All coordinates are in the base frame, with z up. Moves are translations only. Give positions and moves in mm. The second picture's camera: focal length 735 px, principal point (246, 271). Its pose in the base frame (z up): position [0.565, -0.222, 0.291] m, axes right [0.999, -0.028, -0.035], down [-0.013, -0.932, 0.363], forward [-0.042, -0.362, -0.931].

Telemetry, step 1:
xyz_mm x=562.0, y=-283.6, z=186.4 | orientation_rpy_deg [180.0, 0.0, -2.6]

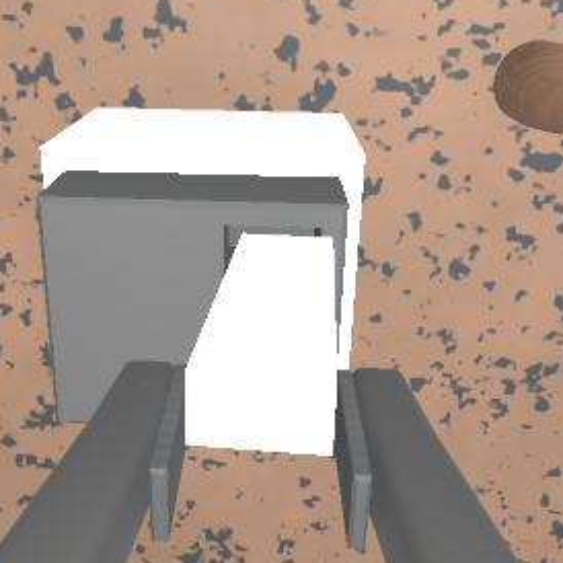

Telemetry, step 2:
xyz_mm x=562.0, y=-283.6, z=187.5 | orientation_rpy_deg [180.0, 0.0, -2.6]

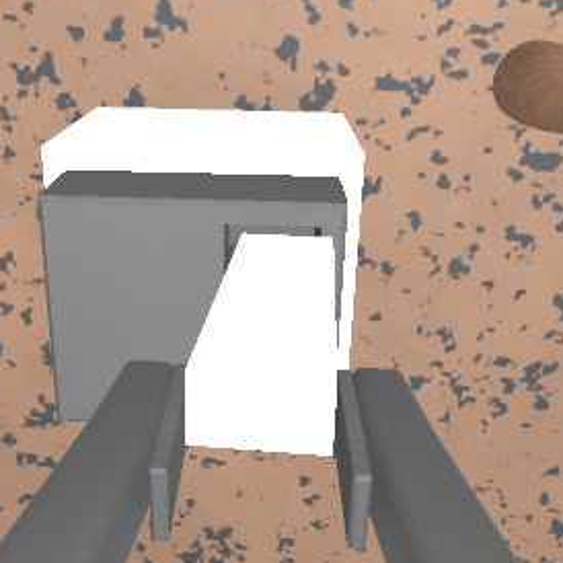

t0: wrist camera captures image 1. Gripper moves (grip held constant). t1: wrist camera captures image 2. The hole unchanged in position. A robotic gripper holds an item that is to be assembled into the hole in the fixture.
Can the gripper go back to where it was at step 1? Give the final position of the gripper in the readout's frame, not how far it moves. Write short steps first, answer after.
Now at x=562.0, y=-283.6, z=187.5
Move by x=0.0, y=0.0, z=-1.1
x: 562.0 + 0.0 = 562.0
y: -283.6 + 0.0 = -283.6
z: 187.5 - 1.1 = 186.4
=> x=562.0, y=-283.6, z=186.4

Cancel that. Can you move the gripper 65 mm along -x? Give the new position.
x=497.0, y=-283.6, z=187.5
